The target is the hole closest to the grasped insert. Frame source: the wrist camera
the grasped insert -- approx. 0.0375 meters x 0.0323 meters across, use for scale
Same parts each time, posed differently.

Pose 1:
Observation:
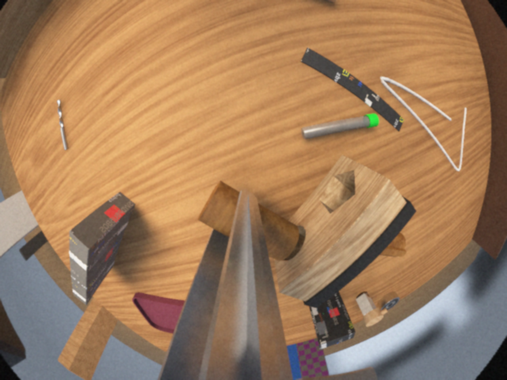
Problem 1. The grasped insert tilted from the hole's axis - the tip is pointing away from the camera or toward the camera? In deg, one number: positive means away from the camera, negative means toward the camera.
-1

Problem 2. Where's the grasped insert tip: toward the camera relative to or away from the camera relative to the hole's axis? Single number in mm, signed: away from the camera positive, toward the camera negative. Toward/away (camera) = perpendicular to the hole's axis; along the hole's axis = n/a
-6.3

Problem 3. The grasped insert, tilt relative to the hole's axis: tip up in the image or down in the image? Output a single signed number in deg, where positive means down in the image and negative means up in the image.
-1

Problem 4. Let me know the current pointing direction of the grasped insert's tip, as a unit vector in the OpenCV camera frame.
[0.84, 0.51, 0.18]

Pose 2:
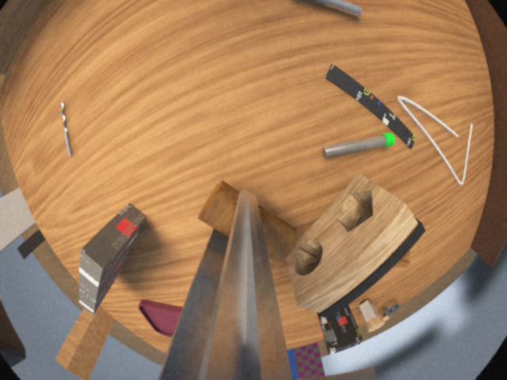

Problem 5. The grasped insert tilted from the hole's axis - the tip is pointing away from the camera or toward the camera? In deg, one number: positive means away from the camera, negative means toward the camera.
0

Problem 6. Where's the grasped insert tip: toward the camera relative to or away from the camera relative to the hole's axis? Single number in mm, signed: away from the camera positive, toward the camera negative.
0.0

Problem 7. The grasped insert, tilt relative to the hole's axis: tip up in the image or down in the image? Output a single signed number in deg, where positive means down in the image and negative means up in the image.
0

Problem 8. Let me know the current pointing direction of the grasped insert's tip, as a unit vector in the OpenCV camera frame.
[0.81, 0.55, 0.20]

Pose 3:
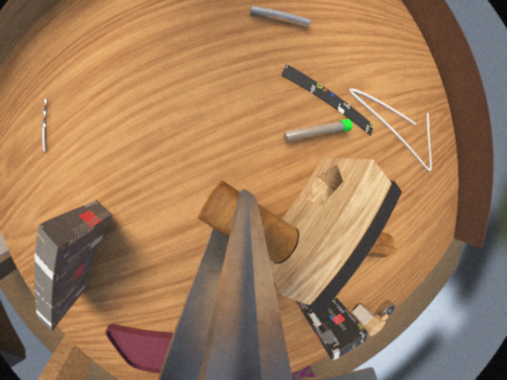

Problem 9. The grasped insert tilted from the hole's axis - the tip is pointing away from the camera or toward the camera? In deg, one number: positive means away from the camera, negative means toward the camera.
0

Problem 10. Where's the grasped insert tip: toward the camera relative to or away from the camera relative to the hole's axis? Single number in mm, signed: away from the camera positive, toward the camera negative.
+0.2

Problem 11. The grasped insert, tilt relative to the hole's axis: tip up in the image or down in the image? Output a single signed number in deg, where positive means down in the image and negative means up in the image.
0

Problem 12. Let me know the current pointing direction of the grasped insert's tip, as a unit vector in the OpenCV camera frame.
[0.81, 0.55, 0.20]

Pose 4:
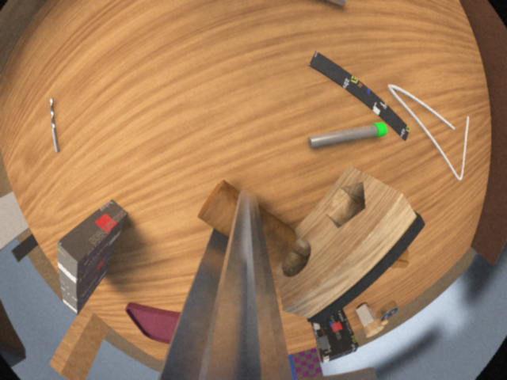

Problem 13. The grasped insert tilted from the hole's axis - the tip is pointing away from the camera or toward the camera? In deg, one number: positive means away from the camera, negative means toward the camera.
+1

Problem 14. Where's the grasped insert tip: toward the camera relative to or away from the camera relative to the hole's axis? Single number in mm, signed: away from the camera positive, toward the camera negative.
+7.3

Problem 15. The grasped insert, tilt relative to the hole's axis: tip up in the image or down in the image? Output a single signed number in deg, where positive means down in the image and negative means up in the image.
+2

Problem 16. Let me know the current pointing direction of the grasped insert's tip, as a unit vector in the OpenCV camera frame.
[0.78, 0.58, 0.21]

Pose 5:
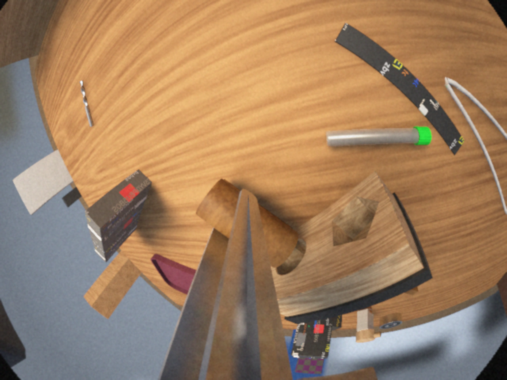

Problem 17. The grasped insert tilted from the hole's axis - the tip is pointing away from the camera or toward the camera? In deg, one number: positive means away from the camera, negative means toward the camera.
-7

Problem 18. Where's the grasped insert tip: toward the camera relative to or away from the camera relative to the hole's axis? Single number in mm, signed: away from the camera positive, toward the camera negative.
-2.9

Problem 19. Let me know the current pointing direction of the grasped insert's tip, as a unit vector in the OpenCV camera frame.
[0.81, 0.59, 0.00]

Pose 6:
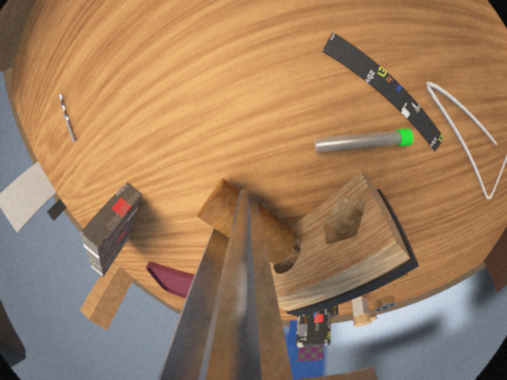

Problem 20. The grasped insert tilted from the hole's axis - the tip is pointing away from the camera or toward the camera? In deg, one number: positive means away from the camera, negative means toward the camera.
0

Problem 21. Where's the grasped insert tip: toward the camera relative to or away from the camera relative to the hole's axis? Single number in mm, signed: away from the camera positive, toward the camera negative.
-3.2

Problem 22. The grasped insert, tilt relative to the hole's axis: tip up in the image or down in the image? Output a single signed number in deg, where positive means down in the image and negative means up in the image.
+2

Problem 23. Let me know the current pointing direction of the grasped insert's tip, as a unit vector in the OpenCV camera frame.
[0.78, 0.59, 0.20]

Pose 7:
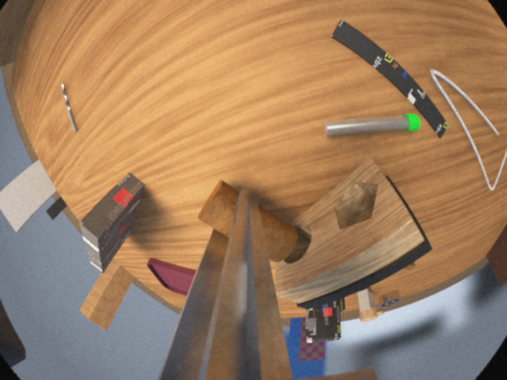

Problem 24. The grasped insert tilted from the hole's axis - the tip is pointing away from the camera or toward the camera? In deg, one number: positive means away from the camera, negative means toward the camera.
0

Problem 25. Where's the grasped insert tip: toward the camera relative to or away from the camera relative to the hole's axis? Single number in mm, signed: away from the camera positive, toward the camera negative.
+3.4

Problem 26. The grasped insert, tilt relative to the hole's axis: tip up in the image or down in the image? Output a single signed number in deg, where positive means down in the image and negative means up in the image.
0

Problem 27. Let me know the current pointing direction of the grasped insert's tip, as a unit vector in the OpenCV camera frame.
[0.81, 0.55, 0.21]

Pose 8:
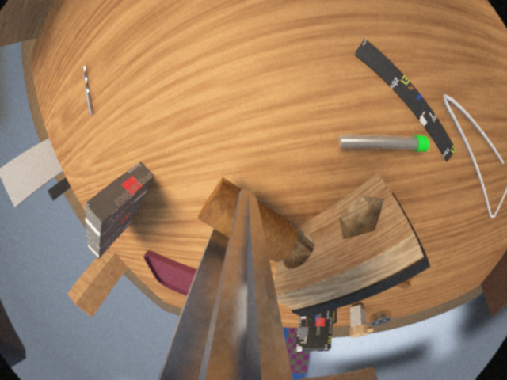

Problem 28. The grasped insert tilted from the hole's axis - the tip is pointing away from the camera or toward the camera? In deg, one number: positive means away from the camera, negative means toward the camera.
+1

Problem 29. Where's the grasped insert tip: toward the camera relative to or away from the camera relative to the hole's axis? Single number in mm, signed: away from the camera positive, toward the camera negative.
+2.8

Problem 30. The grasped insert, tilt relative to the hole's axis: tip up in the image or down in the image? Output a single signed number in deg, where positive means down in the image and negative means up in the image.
-7

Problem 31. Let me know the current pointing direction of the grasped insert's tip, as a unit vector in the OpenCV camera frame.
[0.81, 0.55, 0.20]
